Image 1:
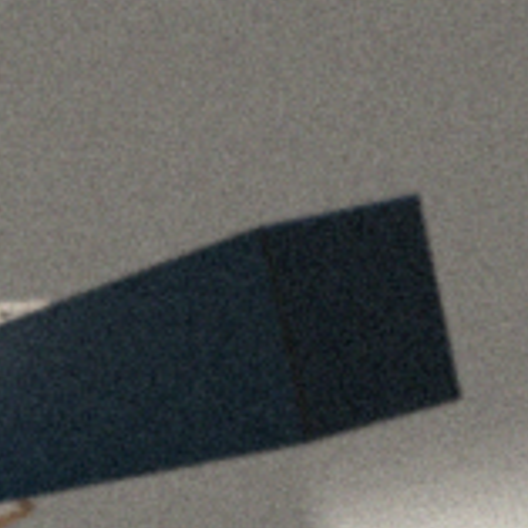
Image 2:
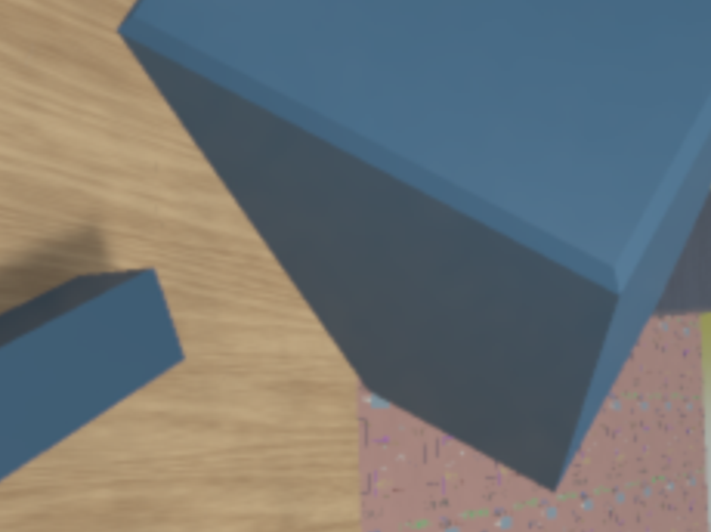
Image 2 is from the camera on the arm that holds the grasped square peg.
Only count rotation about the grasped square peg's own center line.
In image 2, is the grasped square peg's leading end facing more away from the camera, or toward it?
Away

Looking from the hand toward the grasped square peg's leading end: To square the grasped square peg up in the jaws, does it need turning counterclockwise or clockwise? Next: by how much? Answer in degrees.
Counterclockwise, 26.9 degrees

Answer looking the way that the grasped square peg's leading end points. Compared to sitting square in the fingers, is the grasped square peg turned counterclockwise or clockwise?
Clockwise

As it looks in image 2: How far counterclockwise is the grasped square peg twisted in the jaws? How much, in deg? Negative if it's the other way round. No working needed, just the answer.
-26.9
